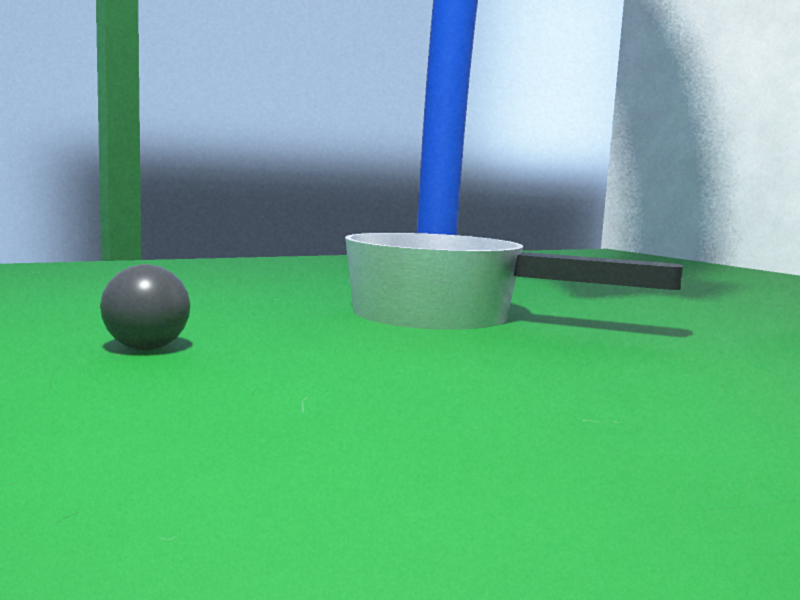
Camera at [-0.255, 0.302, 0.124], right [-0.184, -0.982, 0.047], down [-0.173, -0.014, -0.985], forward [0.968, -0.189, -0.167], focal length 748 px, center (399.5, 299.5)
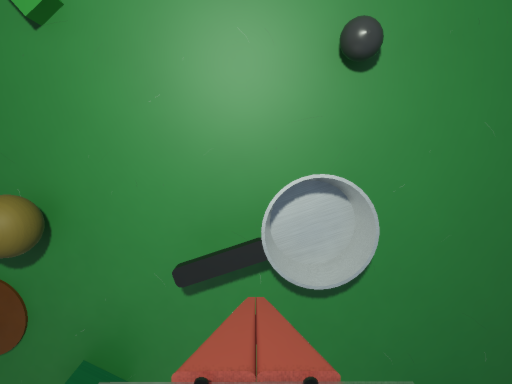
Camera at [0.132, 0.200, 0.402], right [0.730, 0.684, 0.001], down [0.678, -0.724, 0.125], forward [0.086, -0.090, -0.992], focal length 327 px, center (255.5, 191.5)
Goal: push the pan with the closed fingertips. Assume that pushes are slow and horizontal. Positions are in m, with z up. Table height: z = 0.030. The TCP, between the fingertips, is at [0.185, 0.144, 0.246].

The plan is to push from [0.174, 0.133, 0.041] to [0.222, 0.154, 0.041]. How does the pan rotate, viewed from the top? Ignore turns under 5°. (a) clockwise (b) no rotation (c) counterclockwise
c
